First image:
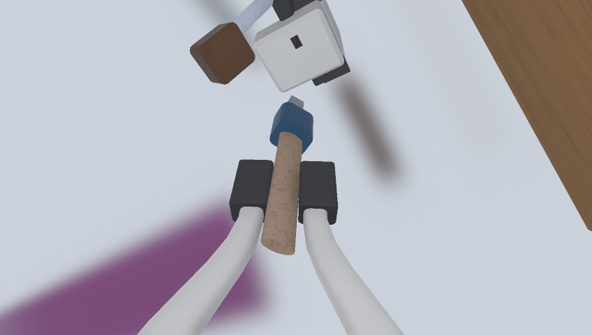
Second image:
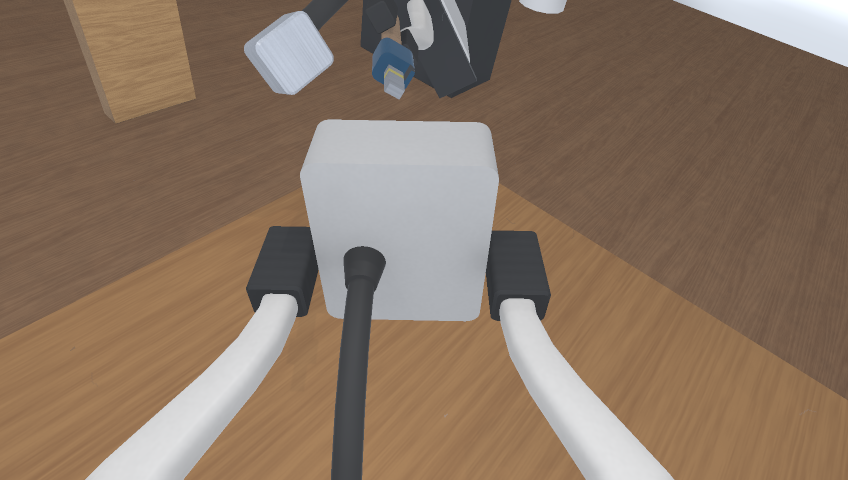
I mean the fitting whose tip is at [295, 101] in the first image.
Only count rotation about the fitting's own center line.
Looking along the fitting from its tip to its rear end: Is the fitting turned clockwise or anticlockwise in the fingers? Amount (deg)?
anticlockwise, 30 deg
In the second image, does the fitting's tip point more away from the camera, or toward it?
toward
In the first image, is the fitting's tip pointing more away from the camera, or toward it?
away
